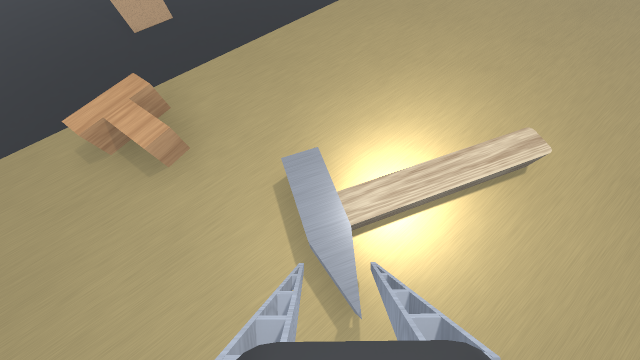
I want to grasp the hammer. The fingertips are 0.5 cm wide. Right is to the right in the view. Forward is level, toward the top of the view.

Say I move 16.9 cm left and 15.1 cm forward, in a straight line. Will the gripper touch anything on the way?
Yes.

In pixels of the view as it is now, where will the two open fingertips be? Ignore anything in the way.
(135, 100) and (181, 99)

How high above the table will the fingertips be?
2.5 cm

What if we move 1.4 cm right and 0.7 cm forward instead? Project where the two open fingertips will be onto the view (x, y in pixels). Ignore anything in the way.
(324, 256) and (389, 255)

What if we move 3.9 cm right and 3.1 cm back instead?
(364, 320) and (438, 319)
